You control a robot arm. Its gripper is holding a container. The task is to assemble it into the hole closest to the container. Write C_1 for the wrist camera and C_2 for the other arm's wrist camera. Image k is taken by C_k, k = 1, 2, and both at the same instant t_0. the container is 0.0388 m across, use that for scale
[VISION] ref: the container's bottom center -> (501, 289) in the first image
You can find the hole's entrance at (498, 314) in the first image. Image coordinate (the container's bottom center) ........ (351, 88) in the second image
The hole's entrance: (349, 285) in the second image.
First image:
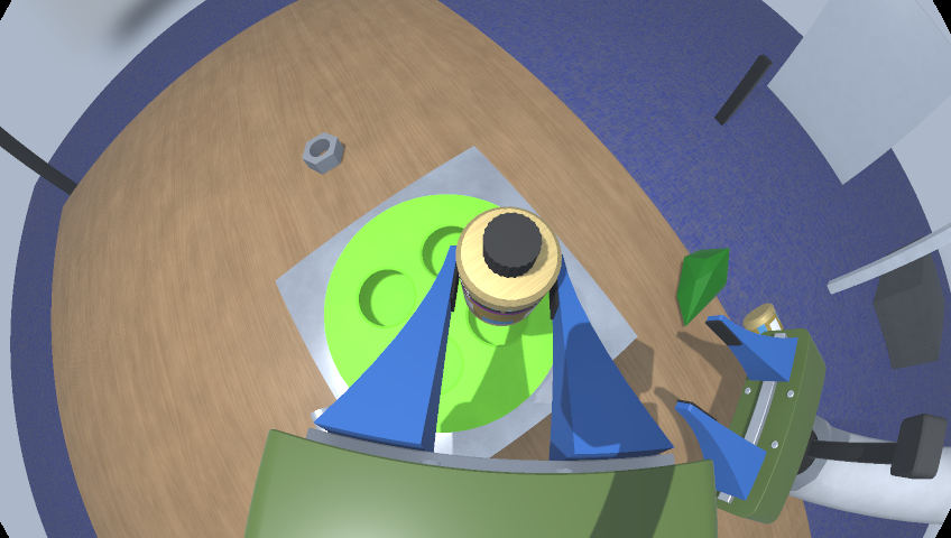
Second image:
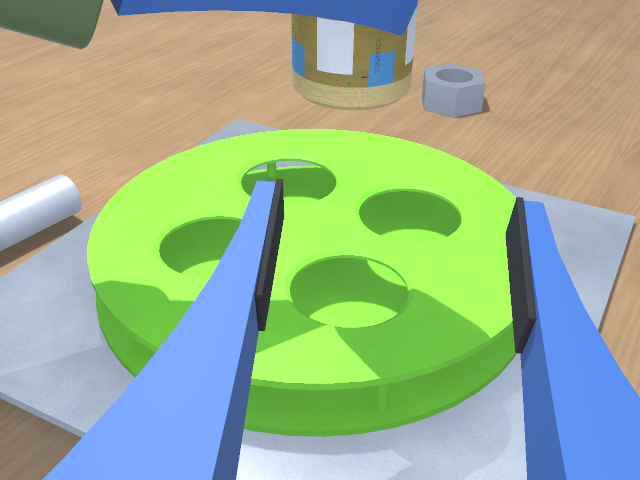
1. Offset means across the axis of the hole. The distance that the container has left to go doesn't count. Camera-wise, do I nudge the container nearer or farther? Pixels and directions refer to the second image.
nearer
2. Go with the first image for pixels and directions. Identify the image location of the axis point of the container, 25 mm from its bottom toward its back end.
(504, 276)
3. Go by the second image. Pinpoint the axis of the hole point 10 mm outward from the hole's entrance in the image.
(350, 265)
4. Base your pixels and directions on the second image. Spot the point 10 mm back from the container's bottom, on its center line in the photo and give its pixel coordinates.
(352, 59)
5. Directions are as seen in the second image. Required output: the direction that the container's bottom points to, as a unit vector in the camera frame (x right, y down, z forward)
[-0.01, 0.83, 0.56]
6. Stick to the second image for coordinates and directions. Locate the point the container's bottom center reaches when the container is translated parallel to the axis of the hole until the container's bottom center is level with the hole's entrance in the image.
(344, 282)
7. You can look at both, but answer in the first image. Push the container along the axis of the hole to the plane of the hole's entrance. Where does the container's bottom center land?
(494, 315)
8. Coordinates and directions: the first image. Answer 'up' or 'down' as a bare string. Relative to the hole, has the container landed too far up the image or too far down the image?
down
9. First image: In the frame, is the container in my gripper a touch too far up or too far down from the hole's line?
down
